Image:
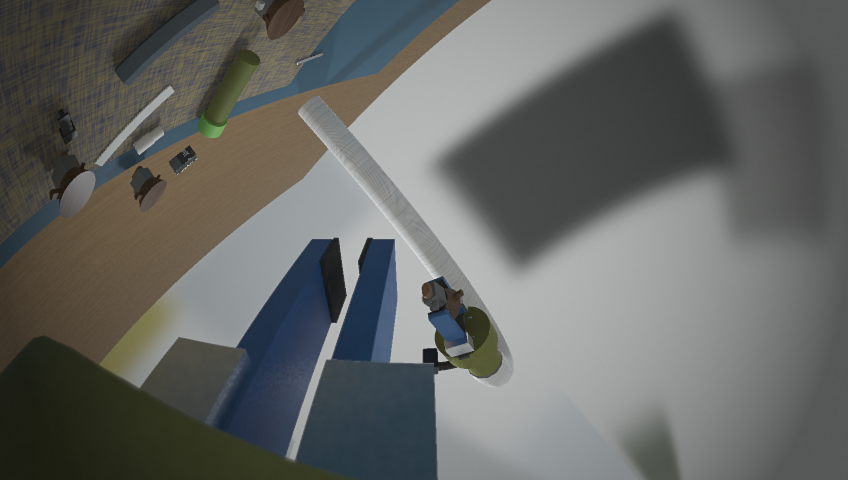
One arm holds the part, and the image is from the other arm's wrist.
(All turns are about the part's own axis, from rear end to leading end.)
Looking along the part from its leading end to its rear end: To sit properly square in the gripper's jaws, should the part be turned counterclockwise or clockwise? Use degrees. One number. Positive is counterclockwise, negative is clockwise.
-5
